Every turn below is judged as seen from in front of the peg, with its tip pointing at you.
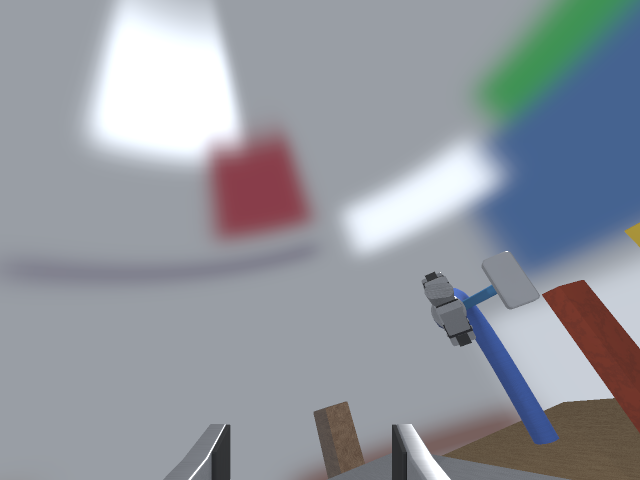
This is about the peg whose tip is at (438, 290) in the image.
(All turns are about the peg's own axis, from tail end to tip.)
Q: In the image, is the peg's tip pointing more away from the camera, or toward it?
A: Toward
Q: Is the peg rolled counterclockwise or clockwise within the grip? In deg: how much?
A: Clockwise, 15°
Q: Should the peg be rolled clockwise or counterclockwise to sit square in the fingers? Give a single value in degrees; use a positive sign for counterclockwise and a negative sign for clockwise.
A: 15
